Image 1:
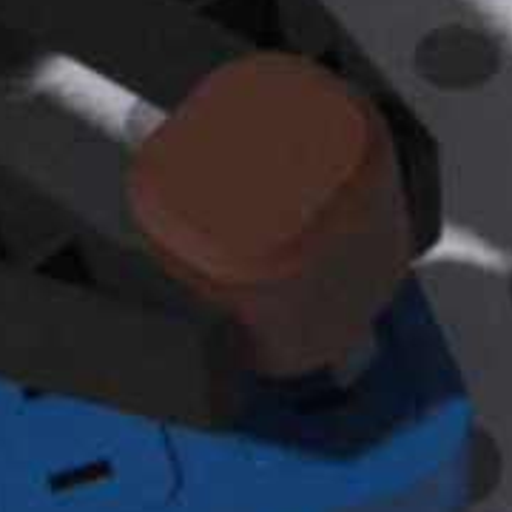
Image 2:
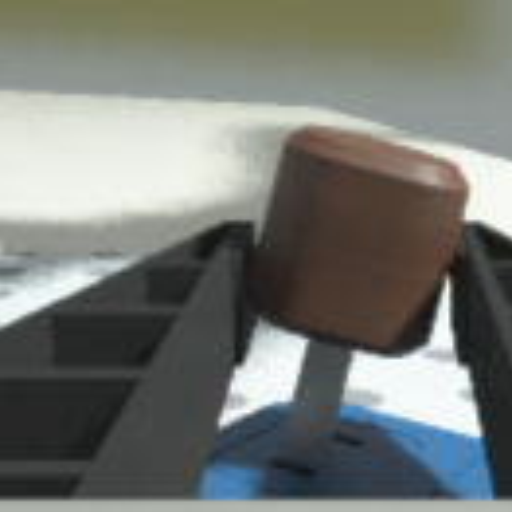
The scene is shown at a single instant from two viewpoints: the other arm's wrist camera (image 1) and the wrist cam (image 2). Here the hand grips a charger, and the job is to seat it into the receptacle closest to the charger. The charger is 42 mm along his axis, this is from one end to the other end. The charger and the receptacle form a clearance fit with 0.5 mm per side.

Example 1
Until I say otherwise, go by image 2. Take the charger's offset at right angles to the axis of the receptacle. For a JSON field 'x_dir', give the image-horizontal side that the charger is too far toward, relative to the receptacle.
left

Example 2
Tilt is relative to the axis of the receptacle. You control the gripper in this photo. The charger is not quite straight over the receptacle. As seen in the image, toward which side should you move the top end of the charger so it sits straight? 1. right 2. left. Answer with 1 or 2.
2

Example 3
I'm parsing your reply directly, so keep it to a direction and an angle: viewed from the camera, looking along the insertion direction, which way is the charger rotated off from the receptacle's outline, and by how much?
counterclockwise 28.9°

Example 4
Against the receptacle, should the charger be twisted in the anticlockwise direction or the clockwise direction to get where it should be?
clockwise

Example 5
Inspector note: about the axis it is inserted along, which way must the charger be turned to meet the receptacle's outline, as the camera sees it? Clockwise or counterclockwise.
clockwise
